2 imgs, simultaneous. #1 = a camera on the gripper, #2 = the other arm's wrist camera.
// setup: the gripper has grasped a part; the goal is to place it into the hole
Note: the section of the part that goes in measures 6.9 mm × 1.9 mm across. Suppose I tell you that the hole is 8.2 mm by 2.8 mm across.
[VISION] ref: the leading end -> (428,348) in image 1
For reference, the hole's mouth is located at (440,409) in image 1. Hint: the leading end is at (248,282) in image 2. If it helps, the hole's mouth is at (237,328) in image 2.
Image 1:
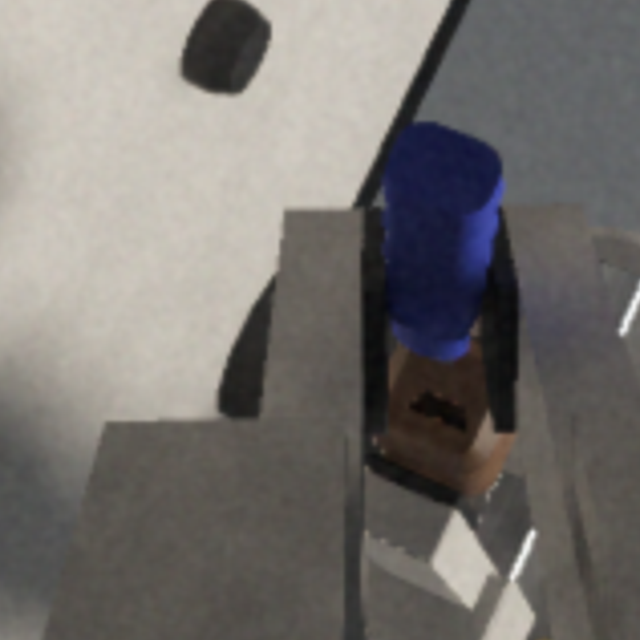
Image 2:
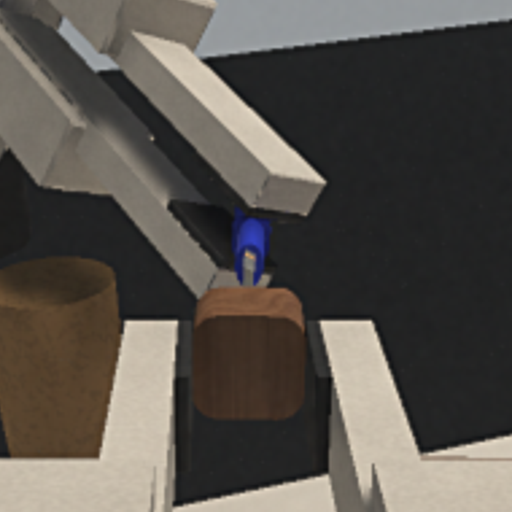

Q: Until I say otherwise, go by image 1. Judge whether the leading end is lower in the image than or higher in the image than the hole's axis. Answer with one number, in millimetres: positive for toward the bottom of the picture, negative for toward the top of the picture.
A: -1.5

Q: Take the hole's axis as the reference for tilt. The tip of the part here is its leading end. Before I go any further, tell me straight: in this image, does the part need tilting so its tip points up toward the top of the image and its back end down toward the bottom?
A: No
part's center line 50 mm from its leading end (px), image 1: (440,220)
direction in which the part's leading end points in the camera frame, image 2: [-0.05, 0.48, -0.87]
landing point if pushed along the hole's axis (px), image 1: (447,398)
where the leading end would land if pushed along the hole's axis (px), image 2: (248,327)

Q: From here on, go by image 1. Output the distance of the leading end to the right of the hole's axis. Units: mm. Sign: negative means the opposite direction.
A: 0.9

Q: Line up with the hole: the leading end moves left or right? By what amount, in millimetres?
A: left, 0.9 mm
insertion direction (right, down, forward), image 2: [-0.03, 0.37, -0.93]
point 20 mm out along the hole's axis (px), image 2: (238,291)
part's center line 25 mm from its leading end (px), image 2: (251,231)

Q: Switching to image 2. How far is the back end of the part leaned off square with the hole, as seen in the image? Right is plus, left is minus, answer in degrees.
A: 2°

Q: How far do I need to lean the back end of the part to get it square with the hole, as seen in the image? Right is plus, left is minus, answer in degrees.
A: -2°
